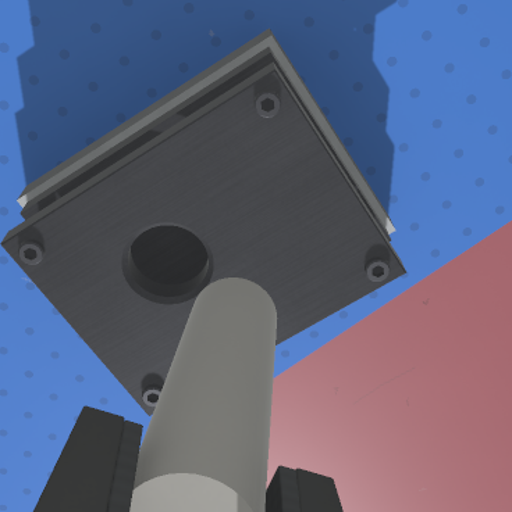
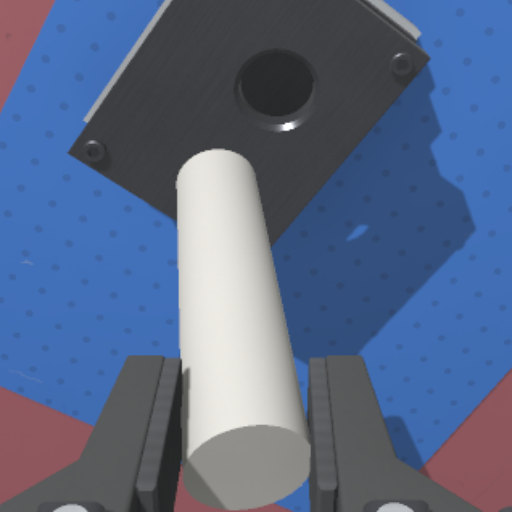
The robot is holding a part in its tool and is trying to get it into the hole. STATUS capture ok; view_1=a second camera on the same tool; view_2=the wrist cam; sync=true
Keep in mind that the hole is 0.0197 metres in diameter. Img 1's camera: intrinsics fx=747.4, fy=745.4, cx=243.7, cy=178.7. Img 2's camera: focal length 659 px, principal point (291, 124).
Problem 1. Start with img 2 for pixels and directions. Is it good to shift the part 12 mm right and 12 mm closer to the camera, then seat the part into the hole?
No. Tilt the part's back end 9 degrees left and 7 degrees closer to the camera, pivoting on its tip. Then make that move, and guide it straight in.
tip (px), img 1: (234, 318)
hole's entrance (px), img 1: (167, 264)
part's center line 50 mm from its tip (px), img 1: (204, 458)
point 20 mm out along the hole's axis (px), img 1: (160, 307)
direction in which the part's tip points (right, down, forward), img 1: [0.07, -0.19, 0.98]
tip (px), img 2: (216, 183)
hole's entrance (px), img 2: (277, 91)
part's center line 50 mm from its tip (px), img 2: (237, 366)
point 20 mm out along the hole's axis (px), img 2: (277, 118)
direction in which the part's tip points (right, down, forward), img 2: [-0.16, -0.48, 0.86]
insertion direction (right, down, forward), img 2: [-0.02, -0.36, 0.93]
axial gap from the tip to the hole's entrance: 33 mm
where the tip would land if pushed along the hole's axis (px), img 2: (227, 127)
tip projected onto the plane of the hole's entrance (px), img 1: (233, 245)
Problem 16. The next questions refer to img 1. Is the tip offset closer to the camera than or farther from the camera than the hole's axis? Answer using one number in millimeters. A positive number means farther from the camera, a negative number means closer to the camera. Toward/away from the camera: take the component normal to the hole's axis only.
-6
